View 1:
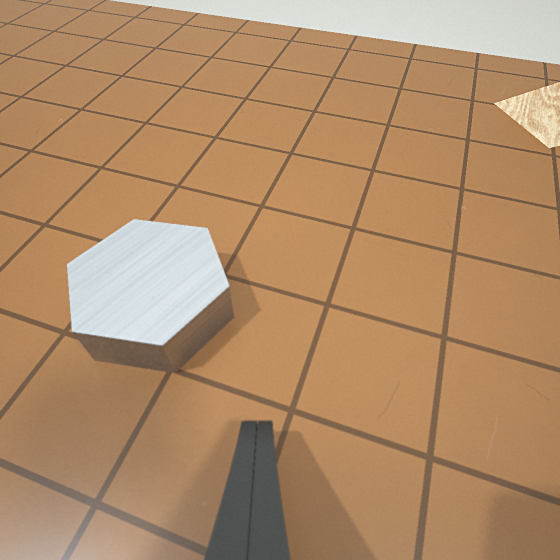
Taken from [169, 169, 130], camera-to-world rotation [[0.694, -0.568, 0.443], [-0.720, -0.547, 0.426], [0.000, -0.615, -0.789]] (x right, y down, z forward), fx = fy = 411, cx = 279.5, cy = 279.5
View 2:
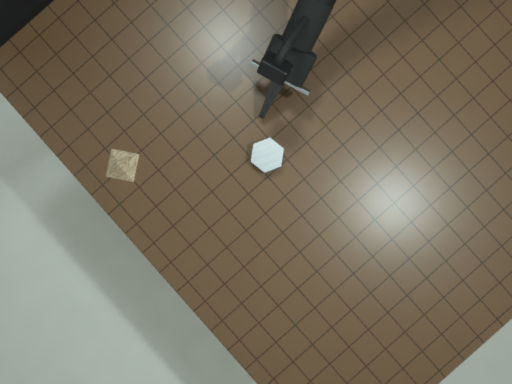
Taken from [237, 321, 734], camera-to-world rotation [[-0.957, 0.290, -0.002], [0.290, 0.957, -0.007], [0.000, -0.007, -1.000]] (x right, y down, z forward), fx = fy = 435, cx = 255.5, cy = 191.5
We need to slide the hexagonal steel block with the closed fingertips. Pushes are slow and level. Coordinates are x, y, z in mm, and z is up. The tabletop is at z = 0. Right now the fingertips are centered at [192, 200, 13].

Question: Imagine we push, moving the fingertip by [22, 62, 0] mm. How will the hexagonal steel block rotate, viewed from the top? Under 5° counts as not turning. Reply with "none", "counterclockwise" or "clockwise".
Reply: counterclockwise

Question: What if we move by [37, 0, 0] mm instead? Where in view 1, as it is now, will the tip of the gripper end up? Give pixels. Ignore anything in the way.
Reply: [339, 345]

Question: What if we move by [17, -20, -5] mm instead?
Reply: [347, 440]

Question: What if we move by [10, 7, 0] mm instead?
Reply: [265, 386]

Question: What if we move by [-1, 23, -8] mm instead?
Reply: [206, 390]

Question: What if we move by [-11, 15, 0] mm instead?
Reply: [193, 417]
